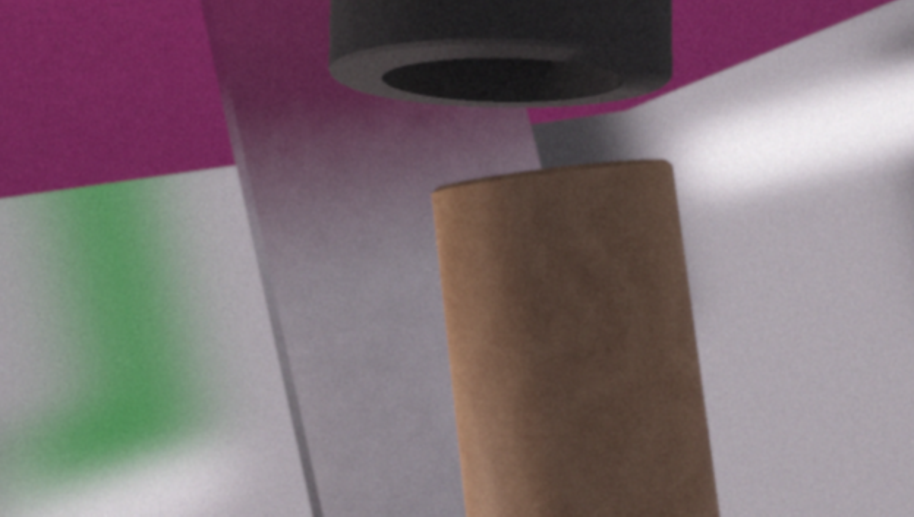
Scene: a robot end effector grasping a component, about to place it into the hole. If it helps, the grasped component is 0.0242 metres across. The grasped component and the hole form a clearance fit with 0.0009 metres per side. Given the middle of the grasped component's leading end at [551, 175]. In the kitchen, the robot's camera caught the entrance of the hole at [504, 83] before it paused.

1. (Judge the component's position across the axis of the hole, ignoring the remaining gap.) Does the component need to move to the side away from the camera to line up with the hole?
Yes
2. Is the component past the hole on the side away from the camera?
No
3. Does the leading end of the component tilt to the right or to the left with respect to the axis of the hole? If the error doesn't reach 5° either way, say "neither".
left
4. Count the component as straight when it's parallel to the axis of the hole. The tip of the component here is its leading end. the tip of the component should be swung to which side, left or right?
right
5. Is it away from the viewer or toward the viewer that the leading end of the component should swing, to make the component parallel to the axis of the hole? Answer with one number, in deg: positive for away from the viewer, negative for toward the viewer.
-1
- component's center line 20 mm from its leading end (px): [576, 375]
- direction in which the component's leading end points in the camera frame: [-0.12, -0.99, 0.07]
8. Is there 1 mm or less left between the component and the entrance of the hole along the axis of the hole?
no
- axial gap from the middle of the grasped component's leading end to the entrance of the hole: 1.0 cm
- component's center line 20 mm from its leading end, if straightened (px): [551, 376]
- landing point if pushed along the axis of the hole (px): [552, 74]
